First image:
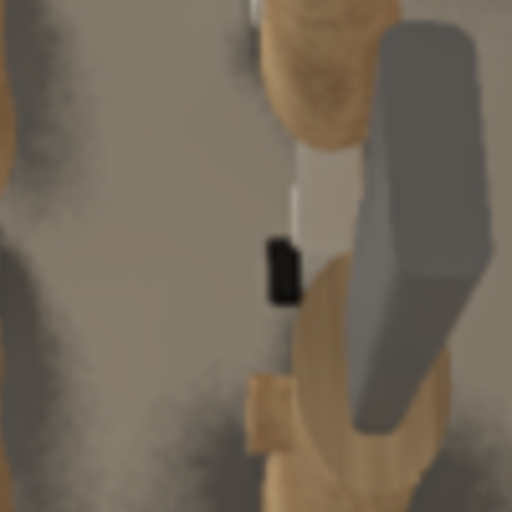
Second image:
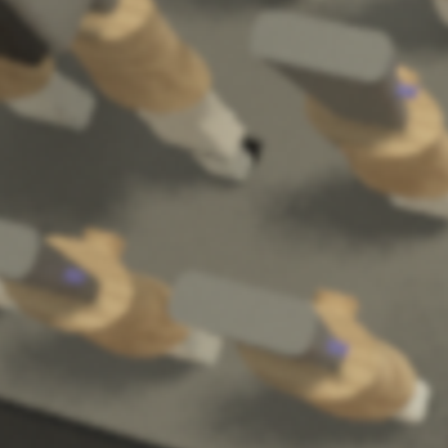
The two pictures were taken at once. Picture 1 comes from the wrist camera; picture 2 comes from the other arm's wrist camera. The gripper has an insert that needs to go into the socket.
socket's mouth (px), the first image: (290, 271)
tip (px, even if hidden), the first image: (326, 262)
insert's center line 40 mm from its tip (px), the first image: (331, 52)
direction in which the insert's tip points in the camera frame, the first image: [-0.07, 0.32, 0.94]
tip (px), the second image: (230, 165)
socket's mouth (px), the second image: (239, 148)
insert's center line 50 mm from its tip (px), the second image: (130, 50)
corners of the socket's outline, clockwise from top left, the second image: (222, 131), (263, 141), (255, 166), (214, 156)
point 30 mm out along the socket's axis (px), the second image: (186, 101)
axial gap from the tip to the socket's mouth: 1.9 mm
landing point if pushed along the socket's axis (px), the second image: (233, 168)
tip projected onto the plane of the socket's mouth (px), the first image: (324, 271)

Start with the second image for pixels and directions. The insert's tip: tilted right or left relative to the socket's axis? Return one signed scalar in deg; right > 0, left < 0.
1

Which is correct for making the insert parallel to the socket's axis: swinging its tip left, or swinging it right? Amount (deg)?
left, 1°

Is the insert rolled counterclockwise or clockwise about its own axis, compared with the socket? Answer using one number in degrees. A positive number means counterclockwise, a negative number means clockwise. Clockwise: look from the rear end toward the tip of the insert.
-4

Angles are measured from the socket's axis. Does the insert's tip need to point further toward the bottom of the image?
No

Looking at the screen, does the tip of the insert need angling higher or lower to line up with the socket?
Higher

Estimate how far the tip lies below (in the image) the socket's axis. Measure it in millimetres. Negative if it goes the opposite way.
3.3

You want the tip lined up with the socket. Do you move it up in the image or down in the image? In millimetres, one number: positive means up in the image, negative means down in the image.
3.3

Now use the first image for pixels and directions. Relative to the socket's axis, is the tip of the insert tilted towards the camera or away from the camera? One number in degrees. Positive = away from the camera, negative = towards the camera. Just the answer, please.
4

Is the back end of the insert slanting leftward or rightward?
It slants leftward.
